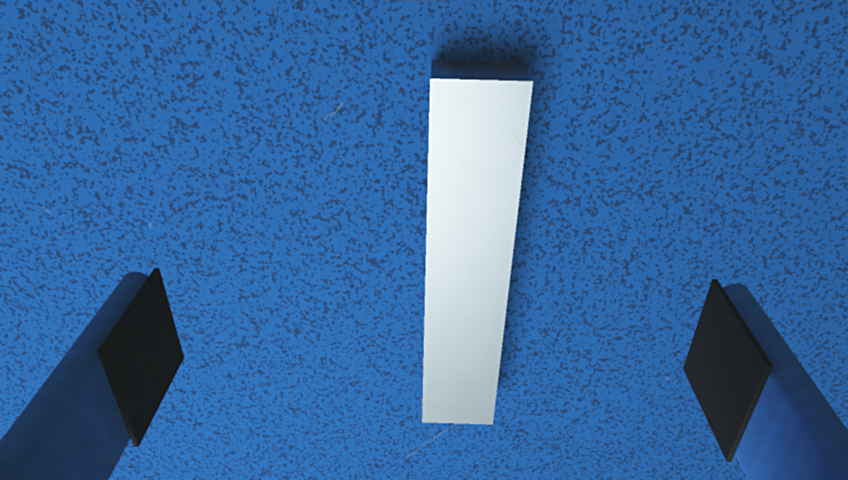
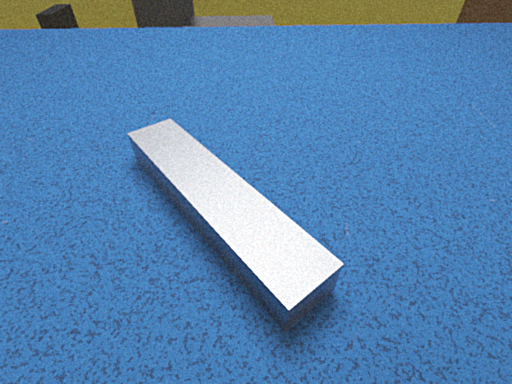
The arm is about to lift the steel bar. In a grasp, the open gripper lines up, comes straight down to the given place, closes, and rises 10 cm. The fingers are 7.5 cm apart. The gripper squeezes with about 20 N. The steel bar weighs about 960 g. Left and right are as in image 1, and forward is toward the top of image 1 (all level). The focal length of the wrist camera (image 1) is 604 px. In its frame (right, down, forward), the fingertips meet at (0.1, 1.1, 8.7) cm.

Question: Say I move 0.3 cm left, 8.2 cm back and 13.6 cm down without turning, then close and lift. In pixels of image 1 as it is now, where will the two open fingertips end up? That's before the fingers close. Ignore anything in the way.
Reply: (336, 255) and (520, 259)

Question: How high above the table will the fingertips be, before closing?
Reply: 1.4 cm

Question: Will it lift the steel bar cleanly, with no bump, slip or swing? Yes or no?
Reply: Yes

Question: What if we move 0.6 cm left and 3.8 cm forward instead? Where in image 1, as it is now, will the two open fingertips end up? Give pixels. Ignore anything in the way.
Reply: (44, 49) and (726, 59)

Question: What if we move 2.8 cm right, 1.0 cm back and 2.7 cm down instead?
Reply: (386, 265) and (785, 273)
